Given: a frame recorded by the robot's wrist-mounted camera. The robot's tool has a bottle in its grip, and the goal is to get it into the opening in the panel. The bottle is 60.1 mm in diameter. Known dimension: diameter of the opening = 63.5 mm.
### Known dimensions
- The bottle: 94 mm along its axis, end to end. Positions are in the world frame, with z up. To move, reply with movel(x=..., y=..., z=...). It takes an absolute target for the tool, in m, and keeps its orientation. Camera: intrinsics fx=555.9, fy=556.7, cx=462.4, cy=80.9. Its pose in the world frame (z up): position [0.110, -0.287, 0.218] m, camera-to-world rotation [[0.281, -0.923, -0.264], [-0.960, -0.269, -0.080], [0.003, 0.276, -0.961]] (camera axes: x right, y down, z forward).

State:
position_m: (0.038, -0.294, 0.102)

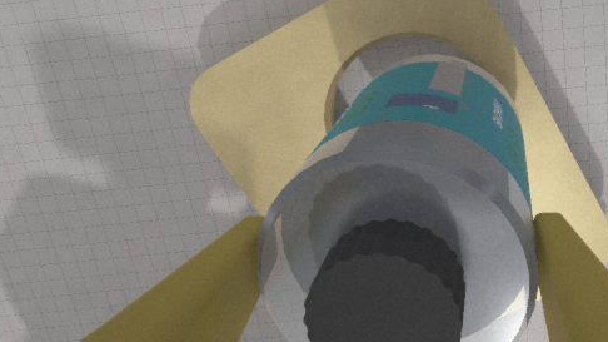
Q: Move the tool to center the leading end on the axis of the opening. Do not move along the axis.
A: movel(x=0.036, y=-0.286, z=0.102)
